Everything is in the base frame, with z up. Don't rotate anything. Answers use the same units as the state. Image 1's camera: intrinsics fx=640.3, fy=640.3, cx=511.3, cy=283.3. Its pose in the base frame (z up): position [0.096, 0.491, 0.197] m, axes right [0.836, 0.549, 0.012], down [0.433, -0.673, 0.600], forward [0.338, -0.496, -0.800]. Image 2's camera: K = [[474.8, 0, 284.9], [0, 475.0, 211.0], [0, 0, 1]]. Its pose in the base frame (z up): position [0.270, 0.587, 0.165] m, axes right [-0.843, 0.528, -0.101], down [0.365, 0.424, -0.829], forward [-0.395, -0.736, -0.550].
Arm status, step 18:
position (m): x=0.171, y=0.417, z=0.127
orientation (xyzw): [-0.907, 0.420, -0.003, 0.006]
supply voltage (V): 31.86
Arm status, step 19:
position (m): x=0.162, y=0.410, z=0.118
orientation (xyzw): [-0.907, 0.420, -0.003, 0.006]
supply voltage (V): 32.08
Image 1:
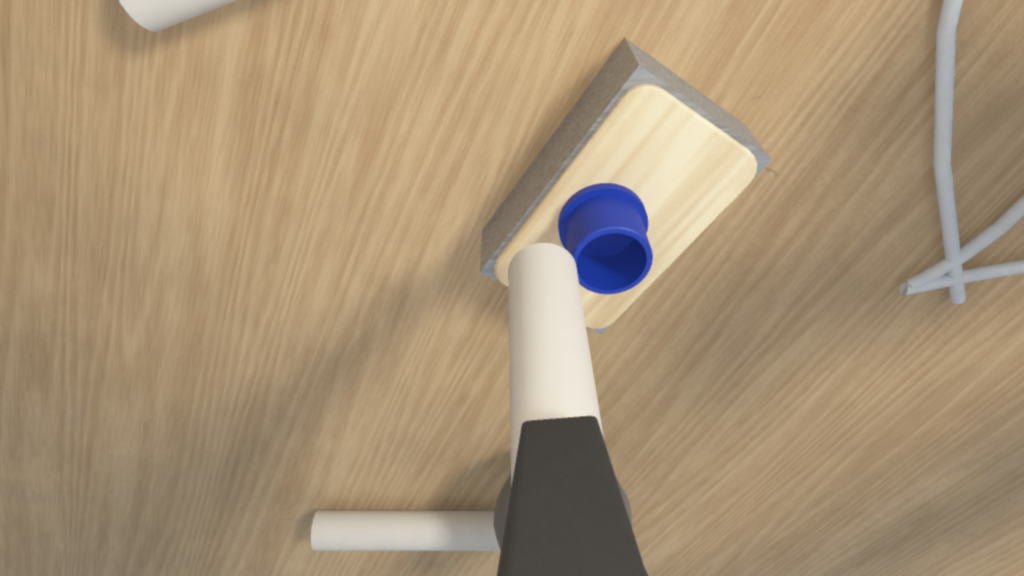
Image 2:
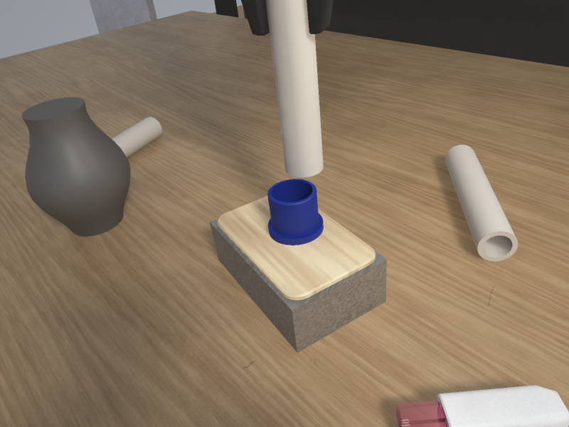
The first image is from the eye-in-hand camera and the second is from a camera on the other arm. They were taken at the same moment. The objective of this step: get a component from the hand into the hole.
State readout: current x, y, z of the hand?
x=0.162, y=0.410, z=0.118
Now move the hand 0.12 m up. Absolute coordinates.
x=0.162, y=0.410, z=0.238
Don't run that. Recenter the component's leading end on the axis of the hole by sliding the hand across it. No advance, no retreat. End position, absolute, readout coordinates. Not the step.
x=0.177, y=0.422, z=0.118
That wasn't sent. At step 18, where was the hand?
x=0.171, y=0.417, z=0.127
